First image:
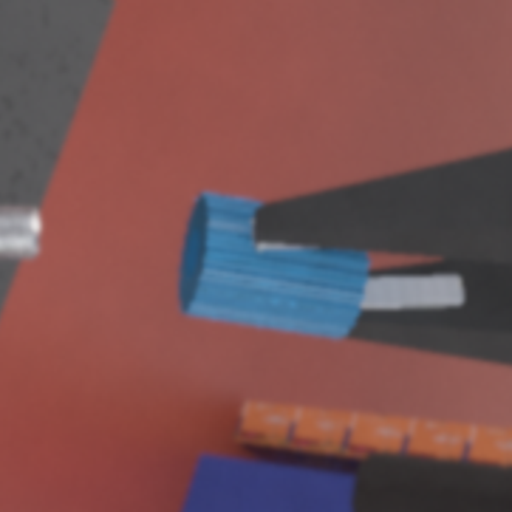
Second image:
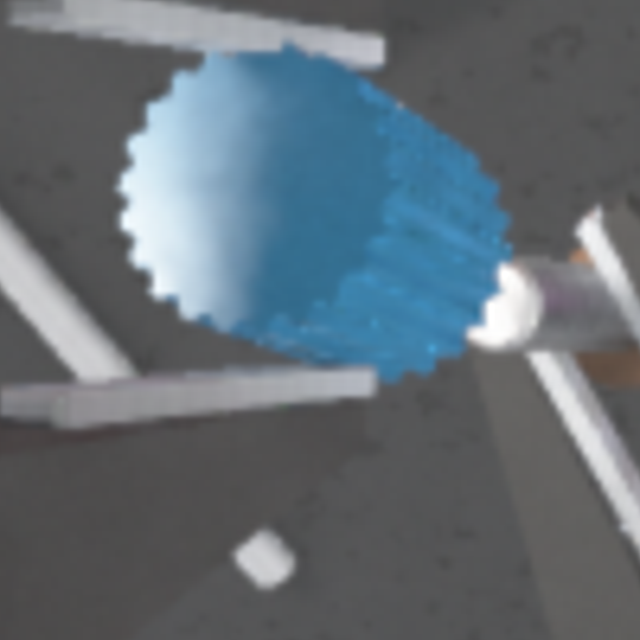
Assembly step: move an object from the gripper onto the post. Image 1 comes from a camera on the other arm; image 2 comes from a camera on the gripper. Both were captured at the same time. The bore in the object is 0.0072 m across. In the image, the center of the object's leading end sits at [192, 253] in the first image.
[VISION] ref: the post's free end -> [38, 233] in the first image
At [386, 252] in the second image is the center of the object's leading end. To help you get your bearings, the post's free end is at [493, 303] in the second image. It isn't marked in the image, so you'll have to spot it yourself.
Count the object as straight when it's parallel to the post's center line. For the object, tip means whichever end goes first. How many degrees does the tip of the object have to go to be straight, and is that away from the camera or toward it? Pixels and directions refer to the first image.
4.8°, away from the camera
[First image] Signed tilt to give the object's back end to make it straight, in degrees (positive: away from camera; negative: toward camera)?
-4.8°
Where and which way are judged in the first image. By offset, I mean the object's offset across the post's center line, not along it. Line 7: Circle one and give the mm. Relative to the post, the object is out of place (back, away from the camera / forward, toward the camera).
Back, away from the camera, 2.1 mm
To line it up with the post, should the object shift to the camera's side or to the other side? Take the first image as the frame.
the camera's side
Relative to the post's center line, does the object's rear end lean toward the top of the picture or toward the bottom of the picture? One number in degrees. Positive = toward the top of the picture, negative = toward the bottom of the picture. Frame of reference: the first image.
-8.1
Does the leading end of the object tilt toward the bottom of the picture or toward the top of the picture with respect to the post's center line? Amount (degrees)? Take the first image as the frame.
Up, 8.1°
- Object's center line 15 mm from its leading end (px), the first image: [296, 270]
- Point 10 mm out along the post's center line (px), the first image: [112, 234]
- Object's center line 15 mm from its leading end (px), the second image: [303, 209]
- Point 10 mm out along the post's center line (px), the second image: [437, 300]
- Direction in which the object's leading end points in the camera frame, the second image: [0.35, 0.17, 0.92]
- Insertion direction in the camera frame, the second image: [0.44, 0.03, 0.90]
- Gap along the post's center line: 21.0 mm
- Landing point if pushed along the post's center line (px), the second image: [509, 263]
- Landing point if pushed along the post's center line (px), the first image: [38, 250]
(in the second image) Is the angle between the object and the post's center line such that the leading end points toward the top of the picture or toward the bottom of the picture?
Down
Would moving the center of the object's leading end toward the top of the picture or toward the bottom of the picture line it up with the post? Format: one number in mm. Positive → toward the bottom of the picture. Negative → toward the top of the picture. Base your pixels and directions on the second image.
3.0
